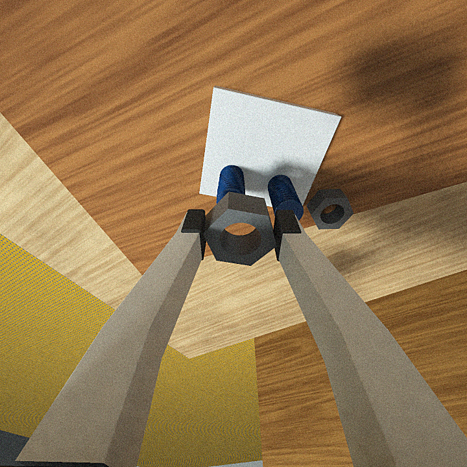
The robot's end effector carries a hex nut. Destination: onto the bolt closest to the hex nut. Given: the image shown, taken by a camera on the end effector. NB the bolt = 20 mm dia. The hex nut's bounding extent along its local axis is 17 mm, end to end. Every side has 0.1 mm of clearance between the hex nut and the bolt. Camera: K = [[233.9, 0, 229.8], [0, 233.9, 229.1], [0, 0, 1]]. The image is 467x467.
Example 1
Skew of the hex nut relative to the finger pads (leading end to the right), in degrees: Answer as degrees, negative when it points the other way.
0
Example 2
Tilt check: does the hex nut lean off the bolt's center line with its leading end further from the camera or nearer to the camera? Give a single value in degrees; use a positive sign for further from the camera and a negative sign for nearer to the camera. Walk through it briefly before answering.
Leading end at (239, 220)
10 mm back along its center line: (240, 231)
If it were straight, that would be at (240, 231)
The difference has a component of 0.0 px nearer to the camera
At about 1.58 px/mm, that's 0.0 / 1.58 = 0.0 mm
Its rear end leans asin(0.0 / 10) = 0° that way
Answer: 0
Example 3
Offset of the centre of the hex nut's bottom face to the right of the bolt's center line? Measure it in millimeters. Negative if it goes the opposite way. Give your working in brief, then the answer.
Leading end at (239, 220), bolt at (230, 203)
Gap along the axis ≈ 28.1 mm
Pushed straight on, it lands at (239, 196)
Its miss has a component of 8.2 px to the right
Scale that way ≈ 1.54 px/mm
Offset = 8.2 / 1.54 = 5.3 mm
Answer: 5.3
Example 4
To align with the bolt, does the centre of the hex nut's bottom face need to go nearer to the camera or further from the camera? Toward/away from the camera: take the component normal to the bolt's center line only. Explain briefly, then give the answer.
Leading end at (239, 220), bolt at (230, 203)
Gap along the axis ≈ 28.1 mm
Pushed straight on, it lands at (239, 196)
Its miss has a component of 6.8 px nearer to the camera
Scale that way ≈ 1.37 px/mm
Offset = 6.8 / 1.37 = 5.0 mm
Answer: Further
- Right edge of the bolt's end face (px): (244, 203)
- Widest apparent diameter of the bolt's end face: 28 px
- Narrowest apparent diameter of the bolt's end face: 24 px
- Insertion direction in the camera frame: [0.02, -0.59, 0.81]
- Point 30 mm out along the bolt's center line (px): (230, 230)
